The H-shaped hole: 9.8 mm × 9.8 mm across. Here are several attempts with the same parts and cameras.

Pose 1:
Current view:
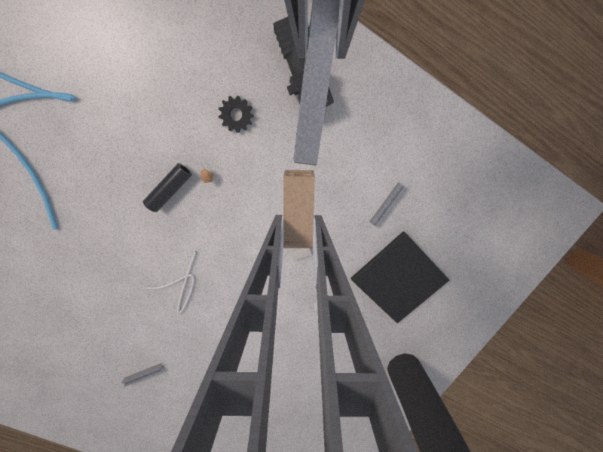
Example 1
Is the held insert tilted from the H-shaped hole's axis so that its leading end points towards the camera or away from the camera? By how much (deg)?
3.9 degrees towards
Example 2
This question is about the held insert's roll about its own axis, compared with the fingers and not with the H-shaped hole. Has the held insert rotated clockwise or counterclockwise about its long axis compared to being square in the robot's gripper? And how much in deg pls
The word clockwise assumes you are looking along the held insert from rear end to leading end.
5.6 degrees counterclockwise
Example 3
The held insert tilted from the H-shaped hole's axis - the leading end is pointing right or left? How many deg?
6.6 degrees left

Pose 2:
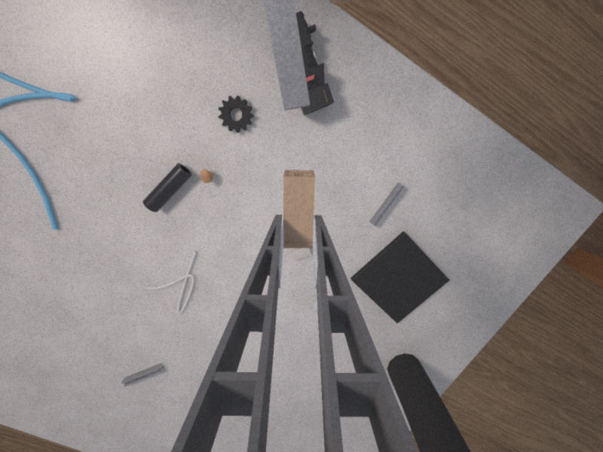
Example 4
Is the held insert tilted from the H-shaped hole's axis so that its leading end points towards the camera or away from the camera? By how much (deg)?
0.4 degrees away
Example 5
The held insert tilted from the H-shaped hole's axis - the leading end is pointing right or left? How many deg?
11.0 degrees right

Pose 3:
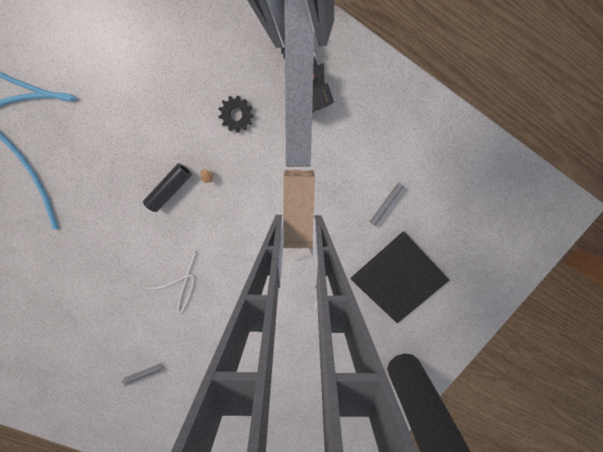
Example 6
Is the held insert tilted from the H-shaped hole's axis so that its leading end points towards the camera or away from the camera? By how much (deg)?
0.3 degrees away
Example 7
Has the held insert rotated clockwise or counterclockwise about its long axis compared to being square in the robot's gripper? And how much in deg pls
23.2 degrees counterclockwise
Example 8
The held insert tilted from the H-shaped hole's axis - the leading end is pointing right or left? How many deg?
0.3 degrees right

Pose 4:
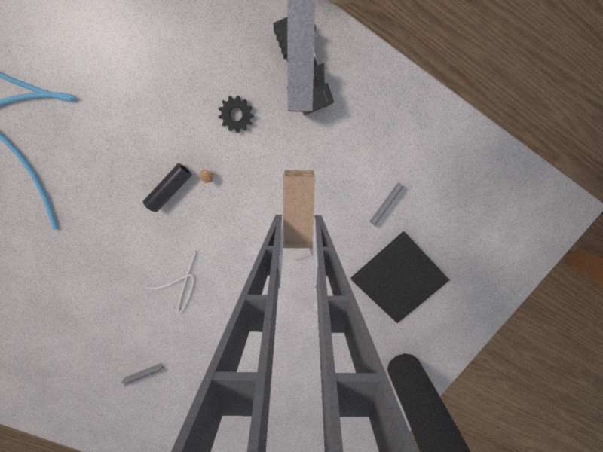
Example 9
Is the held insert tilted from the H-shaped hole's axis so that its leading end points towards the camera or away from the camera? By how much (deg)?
0.0 degrees
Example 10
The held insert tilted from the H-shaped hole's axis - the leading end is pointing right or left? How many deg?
0.0 degrees

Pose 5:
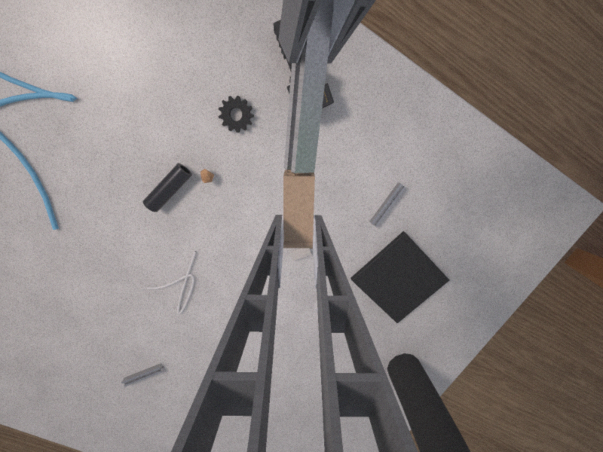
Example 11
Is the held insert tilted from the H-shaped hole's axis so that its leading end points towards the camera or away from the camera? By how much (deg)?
0.3 degrees away
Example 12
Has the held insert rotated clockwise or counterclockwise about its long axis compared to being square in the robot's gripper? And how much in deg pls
2.1 degrees counterclockwise
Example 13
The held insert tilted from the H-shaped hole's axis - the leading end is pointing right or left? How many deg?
4.8 degrees left

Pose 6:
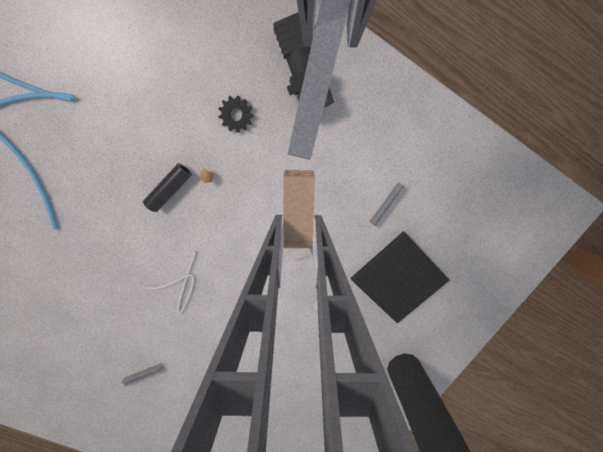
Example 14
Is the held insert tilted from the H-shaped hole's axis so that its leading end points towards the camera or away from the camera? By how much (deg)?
0.3 degrees towards
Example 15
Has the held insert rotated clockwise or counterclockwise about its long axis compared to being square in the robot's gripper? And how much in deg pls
0.0 degrees
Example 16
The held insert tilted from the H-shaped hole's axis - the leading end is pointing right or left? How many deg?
12.7 degrees left

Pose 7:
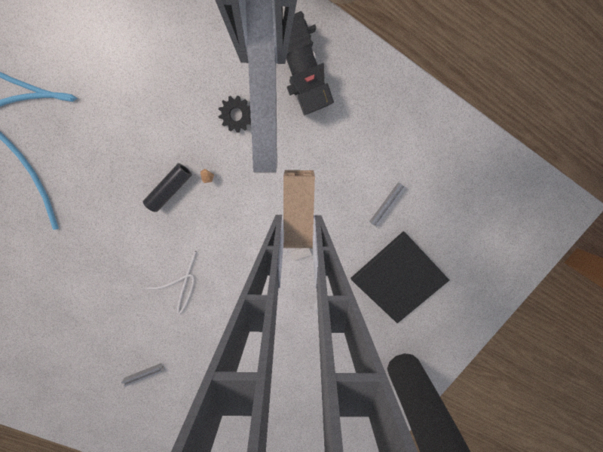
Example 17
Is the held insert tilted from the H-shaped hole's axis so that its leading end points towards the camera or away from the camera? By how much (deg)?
2.1 degrees away
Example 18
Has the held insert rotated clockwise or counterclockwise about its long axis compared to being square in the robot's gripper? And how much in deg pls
0.0 degrees
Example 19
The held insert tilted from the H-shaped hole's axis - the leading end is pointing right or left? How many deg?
0.1 degrees left

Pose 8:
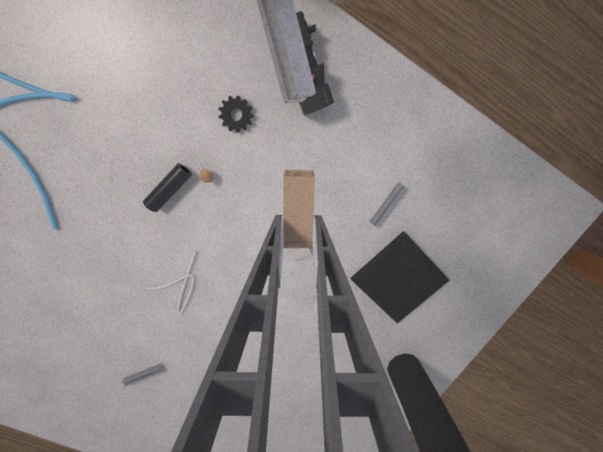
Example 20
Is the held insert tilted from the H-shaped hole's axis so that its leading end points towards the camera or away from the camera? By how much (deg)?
12.3 degrees towards
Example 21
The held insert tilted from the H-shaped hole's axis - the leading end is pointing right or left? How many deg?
16.2 degrees right
